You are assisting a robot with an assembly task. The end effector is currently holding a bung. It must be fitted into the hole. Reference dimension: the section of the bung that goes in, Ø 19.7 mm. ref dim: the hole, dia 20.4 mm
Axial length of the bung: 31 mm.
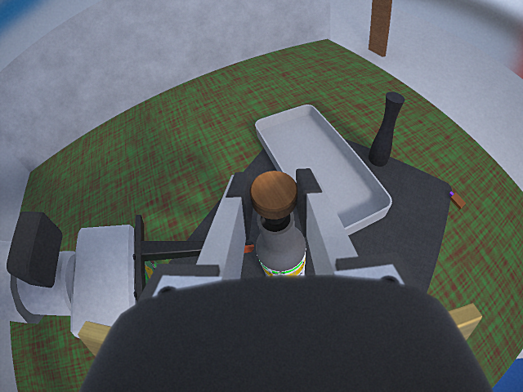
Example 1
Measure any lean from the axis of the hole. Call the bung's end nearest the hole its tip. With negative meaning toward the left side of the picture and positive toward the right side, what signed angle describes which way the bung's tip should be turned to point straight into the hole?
+3°

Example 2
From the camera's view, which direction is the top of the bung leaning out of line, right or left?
Right

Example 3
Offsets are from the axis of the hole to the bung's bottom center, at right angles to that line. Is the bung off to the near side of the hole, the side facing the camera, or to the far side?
far

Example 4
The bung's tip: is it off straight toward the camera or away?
Away, by 3°.
